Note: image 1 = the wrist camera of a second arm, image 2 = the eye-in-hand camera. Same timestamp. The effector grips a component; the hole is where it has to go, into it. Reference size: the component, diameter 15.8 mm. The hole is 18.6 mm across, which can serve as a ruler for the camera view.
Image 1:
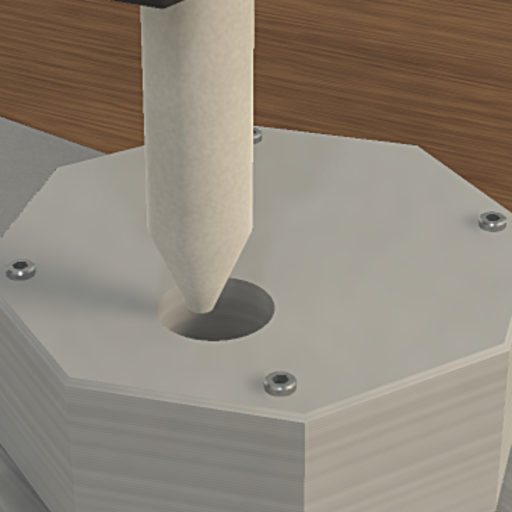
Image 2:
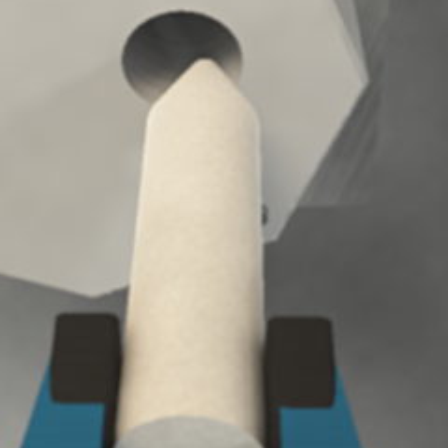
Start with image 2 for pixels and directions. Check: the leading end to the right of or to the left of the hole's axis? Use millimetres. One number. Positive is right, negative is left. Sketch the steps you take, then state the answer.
Leading end at (205, 70), hole at (182, 62)
Gap along the axis ≈ 2.1 mm
Pushed straight in, it lands at (205, 62)
Its miss has a component of 23.2 px right
Scale that way ≈ 6.57 px/mm
Offset = 23.2 / 6.57 = 3.5 mm
=> +3.5
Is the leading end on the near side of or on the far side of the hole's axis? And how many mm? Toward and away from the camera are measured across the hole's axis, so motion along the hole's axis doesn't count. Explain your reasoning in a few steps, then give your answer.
Image 2: leading end at (205, 70), hole at (182, 62)
Image 1: leading end at (200, 306), hole at (215, 308)
Let g be the gap along the axis, d the offset away from image 2's camera, and s the offset to the right in image 2
s ≈ 3.5 mm
In image 2 it looks 1.0 mm out along the axis: 0.57 g + 0.82 d - 0.02 s = 1.0
In image 1 it looks 0.3 mm out along the axis: 0.84 g + 0.37 d - 0.4 s = 0.3
Solving: g = 2.1 mm, d = -0.1 mm
=> 0.1 mm to the near side
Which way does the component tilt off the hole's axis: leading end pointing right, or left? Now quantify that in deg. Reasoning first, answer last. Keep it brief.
Leading end at (205, 70)
50 mm back along its center line: (195, 321)
If it were straight, that would be at (204, 321)
The difference has a component of 9.8 px left
At about 8.65 px/mm, that's 9.8 / 8.65 = 1.1 mm
Its rear end leans asin(1.1 / 50) = 1° that way, so its leading end points right
=> 1 degree right
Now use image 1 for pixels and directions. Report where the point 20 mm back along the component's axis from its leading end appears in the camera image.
(199, 192)
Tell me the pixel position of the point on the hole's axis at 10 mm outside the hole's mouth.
(214, 253)
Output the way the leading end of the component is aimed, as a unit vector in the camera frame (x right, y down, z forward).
[-0.03, 0.85, 0.52]
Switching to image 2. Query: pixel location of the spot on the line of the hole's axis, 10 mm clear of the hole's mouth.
(181, 102)
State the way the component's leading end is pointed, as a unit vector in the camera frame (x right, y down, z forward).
[0.05, -0.65, 0.75]
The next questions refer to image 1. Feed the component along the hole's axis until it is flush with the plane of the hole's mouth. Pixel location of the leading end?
(201, 317)
